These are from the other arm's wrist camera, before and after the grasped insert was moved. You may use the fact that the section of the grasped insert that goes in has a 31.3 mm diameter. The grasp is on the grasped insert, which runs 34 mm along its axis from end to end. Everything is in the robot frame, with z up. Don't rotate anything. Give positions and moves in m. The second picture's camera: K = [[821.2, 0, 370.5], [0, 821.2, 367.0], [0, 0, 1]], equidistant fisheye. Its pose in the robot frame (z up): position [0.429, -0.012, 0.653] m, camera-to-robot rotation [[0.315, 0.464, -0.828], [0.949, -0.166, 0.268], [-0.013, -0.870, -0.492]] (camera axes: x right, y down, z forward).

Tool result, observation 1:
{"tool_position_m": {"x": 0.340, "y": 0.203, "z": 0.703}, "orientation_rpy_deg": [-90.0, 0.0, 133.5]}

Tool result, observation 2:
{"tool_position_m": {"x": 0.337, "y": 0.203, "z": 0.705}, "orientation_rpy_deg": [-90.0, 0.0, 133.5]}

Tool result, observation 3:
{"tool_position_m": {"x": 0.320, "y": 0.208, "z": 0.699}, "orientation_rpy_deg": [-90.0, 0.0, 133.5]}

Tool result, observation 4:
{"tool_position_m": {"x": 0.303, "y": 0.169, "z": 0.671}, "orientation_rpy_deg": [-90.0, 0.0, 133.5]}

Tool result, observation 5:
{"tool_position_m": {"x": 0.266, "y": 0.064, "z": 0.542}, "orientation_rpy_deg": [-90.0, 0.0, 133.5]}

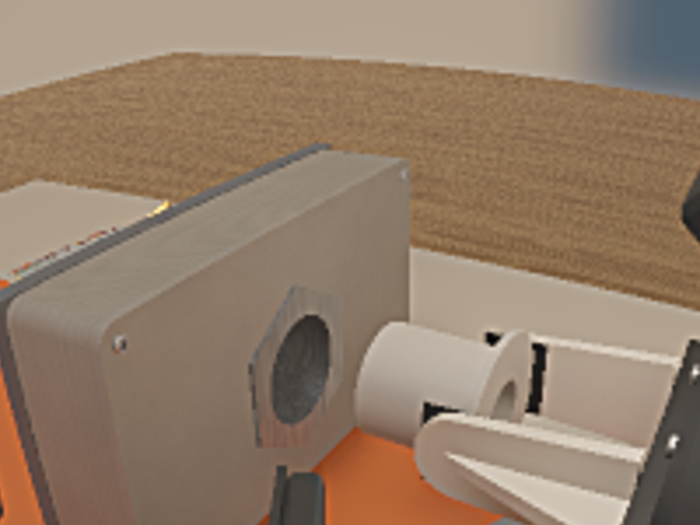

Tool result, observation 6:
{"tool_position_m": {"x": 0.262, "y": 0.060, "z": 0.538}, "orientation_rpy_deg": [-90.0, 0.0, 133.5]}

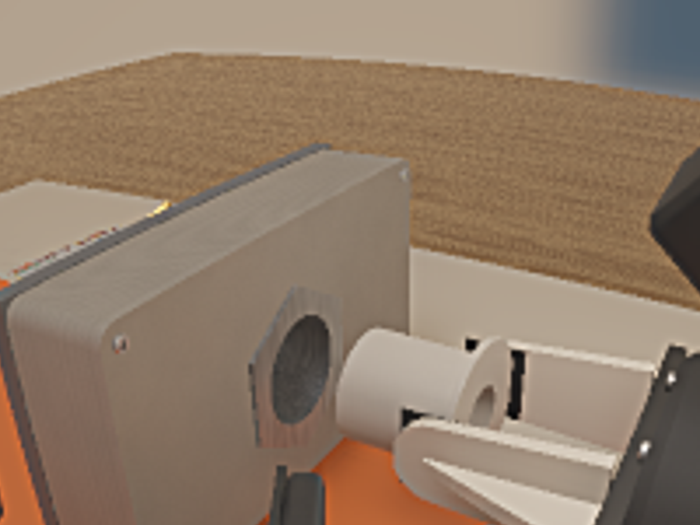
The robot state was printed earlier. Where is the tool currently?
{"x": 0.262, "y": 0.060, "z": 0.538}
